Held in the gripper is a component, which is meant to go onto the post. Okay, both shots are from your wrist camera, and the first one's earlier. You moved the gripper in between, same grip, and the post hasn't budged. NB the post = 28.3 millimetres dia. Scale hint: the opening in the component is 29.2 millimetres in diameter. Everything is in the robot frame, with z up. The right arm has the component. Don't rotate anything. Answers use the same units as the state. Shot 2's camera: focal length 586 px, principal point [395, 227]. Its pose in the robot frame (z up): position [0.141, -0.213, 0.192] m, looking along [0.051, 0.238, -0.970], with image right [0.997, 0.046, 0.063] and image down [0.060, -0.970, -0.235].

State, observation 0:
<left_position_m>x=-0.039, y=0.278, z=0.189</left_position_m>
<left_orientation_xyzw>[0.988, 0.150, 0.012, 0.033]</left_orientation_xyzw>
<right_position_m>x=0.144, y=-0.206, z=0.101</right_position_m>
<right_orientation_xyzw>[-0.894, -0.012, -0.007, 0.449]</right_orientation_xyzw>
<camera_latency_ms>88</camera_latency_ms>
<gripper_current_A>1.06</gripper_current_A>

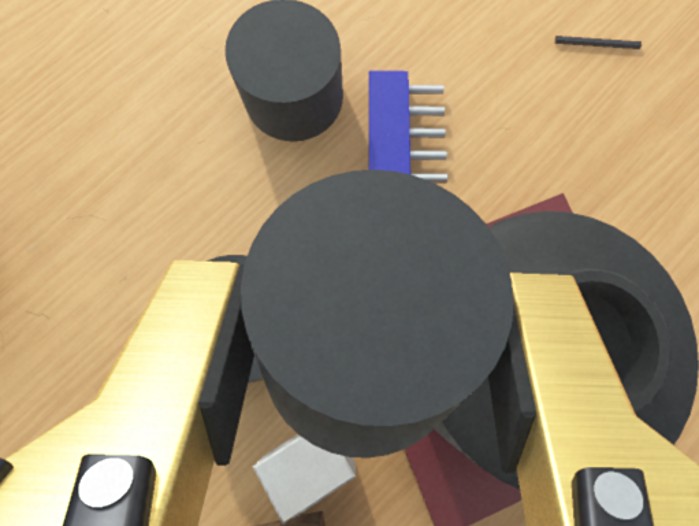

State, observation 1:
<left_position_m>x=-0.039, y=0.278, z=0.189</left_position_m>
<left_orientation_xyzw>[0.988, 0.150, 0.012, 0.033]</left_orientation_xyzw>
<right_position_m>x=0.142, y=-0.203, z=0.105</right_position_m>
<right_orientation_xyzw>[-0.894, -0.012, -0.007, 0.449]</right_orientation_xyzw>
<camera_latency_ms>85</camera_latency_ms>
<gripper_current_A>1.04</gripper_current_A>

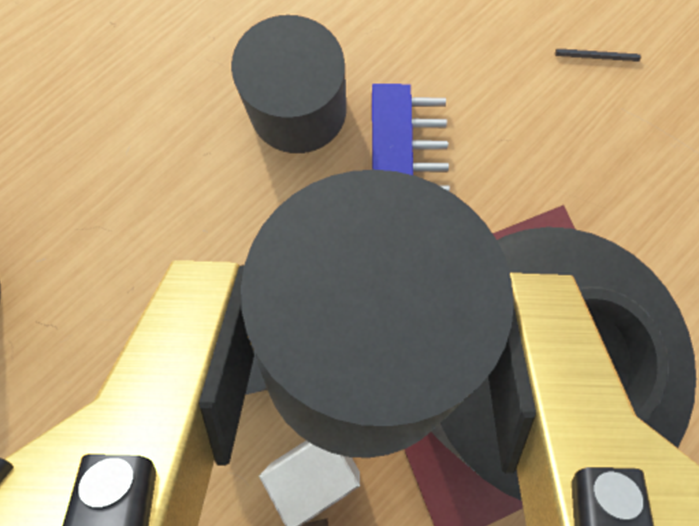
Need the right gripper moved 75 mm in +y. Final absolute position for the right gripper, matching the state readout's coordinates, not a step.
x=0.142, y=-0.128, z=0.105
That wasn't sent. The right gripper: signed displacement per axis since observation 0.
x=-0.002, y=0.003, z=0.004
